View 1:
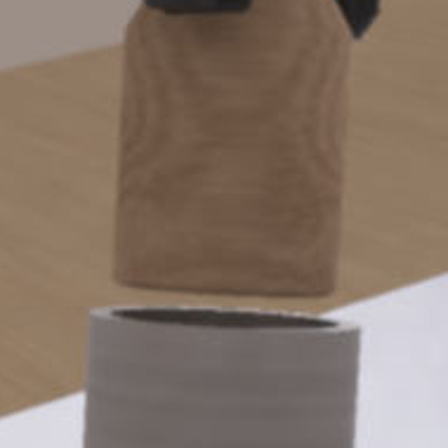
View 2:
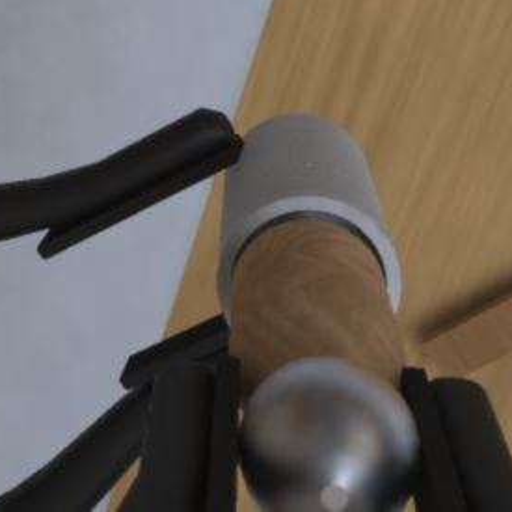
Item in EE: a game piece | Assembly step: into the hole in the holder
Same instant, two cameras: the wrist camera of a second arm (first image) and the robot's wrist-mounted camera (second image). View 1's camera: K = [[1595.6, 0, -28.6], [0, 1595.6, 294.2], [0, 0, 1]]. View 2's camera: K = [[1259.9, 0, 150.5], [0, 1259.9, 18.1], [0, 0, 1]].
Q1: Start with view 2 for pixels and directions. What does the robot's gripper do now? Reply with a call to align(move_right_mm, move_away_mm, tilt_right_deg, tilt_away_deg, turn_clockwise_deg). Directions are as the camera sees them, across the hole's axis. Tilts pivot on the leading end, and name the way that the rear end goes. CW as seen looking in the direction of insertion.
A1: align(0.2, 0.1, 0, 0, 0)
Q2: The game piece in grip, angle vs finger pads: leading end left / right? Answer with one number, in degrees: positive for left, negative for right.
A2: 0.6
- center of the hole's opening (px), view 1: (223, 318)
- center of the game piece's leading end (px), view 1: (223, 289)
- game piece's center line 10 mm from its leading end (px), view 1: (230, 148)
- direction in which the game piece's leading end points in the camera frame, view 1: [-0.05, 1.00, 0.07]
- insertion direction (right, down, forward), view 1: [-0.04, 1.00, 0.07]
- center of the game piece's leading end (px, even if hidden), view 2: (307, 291)
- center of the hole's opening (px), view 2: (308, 284)
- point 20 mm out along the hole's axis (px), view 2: (318, 369)
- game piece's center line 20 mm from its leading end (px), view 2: (318, 379)
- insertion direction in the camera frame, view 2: [0.08, -0.17, 0.98]
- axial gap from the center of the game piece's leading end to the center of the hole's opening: 2 mm
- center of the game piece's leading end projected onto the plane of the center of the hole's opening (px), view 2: (306, 283)
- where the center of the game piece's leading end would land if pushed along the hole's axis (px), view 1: (221, 318)
